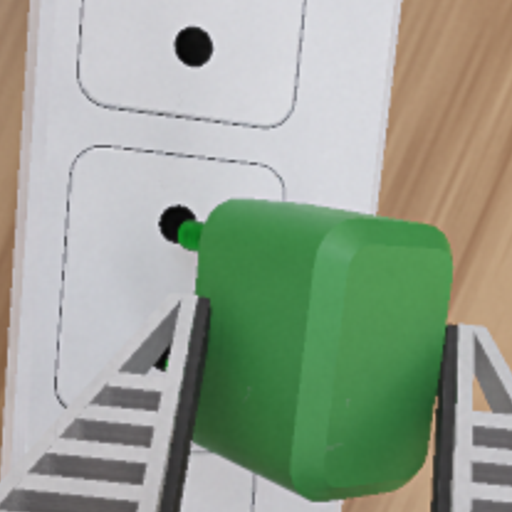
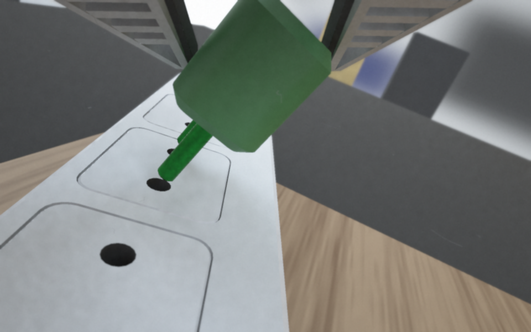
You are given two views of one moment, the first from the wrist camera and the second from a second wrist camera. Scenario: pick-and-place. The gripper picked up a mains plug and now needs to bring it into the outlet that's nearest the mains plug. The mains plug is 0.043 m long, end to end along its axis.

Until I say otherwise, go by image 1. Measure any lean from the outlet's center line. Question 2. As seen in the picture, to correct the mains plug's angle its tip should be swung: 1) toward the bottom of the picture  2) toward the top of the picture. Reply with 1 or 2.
1
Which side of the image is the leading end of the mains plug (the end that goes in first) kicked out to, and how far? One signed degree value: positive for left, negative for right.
21°
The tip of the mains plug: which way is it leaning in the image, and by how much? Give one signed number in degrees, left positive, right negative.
21°
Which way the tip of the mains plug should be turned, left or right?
It should be turned to the right.
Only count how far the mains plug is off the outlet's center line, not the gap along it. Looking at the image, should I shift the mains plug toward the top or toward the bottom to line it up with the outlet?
Shift it toward the top of the image.
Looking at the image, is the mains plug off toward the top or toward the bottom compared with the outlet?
It's off toward the bottom of the image.
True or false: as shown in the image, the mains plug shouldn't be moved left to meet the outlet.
False
